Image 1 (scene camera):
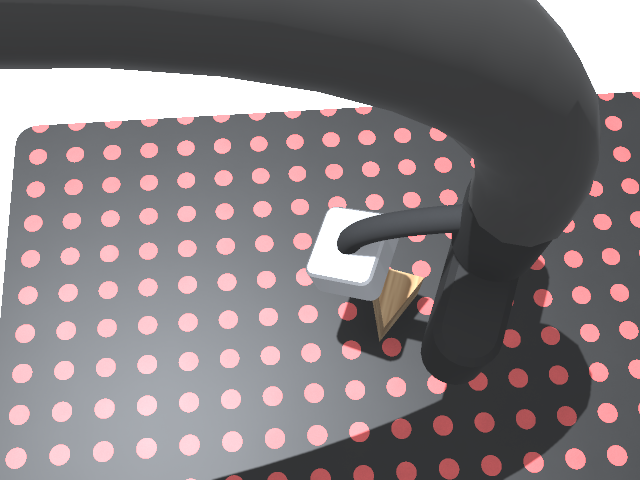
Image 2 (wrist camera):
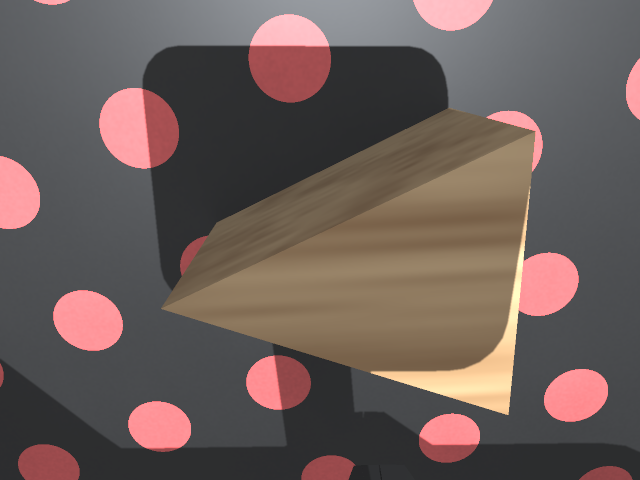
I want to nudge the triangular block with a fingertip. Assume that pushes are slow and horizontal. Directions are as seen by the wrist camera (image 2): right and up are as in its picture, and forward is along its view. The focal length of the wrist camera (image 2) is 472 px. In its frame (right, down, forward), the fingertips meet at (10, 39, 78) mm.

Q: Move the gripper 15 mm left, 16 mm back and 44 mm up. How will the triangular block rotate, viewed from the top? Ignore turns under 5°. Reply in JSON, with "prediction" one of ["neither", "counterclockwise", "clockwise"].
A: {"prediction": "clockwise"}

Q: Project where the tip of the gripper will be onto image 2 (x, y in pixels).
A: (283, 200)

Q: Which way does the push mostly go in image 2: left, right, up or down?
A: up

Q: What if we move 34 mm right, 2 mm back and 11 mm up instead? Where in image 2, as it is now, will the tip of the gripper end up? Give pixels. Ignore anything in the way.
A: (593, 415)

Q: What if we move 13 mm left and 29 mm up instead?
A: (299, 299)
